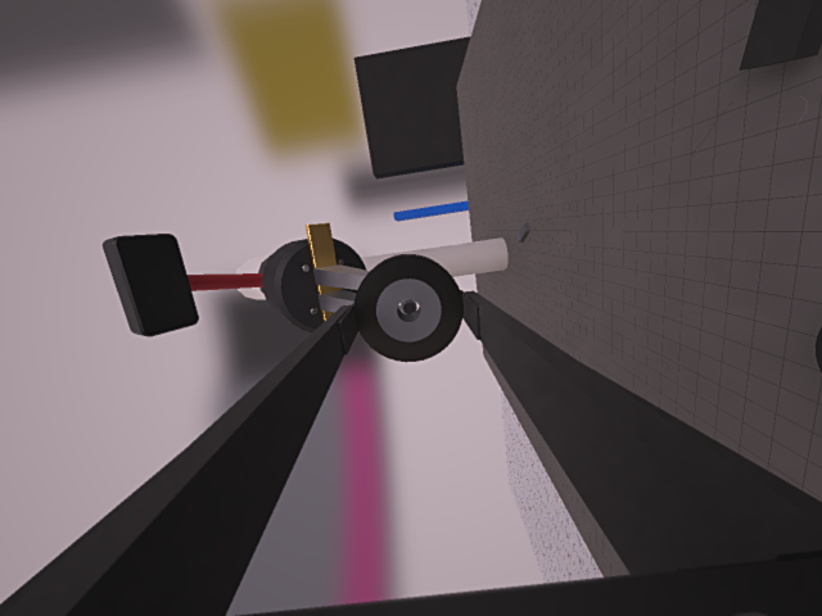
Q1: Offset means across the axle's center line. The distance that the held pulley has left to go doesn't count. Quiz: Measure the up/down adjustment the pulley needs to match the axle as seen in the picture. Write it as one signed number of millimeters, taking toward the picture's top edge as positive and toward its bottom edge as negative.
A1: -3 mm
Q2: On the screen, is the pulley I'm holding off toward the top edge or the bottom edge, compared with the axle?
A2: top
